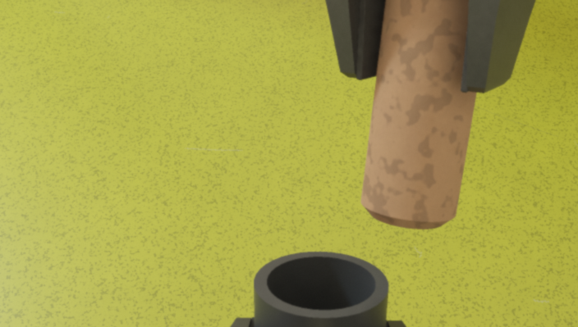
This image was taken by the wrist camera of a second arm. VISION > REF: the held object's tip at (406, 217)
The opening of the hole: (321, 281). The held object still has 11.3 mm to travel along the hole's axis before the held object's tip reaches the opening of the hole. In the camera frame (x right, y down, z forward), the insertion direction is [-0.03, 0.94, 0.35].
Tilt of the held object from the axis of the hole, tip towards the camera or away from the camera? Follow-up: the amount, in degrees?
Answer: Towards, 6 degrees
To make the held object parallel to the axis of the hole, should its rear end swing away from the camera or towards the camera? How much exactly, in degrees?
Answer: Towards, 6 degrees
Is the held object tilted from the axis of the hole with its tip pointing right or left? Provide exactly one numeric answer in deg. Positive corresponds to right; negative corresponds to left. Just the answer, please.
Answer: -4
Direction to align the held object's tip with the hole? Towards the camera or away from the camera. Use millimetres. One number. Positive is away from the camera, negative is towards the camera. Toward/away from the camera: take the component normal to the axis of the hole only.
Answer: -4.7
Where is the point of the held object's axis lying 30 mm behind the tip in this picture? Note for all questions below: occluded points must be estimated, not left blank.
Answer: (432, 43)
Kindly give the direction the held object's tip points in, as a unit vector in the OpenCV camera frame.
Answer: [-0.10, 0.96, 0.25]
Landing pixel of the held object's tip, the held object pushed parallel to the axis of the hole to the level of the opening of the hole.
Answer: (401, 274)
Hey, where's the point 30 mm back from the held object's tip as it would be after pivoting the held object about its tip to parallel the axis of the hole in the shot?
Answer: (422, 43)
